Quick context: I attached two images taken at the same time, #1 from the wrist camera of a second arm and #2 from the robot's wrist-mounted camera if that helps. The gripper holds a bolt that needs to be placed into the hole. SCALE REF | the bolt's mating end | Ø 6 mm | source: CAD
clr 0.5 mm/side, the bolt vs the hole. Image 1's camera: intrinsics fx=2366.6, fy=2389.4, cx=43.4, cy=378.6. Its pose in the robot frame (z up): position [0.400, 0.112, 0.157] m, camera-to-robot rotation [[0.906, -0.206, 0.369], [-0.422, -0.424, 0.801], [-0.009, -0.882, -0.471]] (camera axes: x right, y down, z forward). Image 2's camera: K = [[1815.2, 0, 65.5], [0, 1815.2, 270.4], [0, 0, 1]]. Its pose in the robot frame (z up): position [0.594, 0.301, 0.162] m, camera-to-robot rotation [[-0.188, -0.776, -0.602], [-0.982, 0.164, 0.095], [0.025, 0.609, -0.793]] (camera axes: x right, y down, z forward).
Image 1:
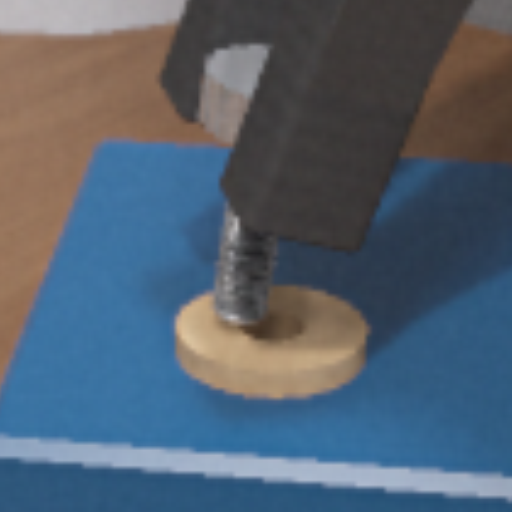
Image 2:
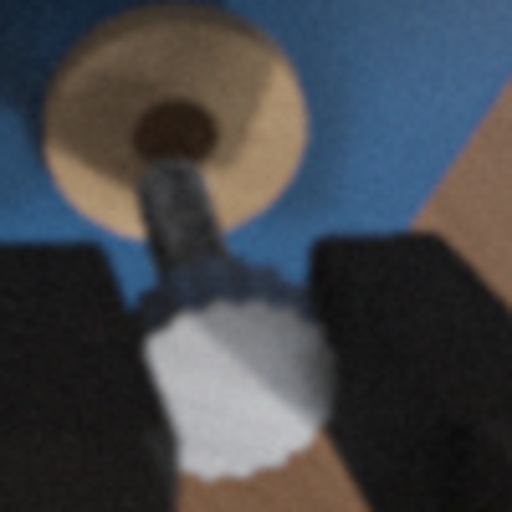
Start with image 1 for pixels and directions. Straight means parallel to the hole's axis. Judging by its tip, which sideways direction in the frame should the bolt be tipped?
Right

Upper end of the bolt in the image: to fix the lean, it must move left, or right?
left

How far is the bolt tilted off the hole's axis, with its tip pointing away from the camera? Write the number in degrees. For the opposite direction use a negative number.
2

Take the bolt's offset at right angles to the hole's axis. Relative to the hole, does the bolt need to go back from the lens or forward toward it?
Back from the lens, 0.8 mm.
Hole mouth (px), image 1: x=271, y=326
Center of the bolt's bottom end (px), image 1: x=238, y=310
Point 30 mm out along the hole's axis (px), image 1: x=282, y=55
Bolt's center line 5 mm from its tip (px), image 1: x=245, y=268
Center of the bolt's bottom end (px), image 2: x=170, y=190
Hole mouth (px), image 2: x=175, y=136
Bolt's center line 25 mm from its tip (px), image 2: x=226, y=376
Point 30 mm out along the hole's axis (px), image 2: x=209, y=392
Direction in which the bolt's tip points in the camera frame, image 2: [-0.10, -0.53, 0.84]
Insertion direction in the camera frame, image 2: [-0.02, -0.61, 0.79]
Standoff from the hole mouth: 0.22 cm
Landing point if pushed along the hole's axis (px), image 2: x=168, y=174
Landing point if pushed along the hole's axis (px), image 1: x=238, y=328

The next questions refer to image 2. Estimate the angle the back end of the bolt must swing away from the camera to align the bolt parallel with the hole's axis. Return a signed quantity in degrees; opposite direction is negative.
5

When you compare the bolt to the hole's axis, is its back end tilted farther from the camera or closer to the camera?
Closer
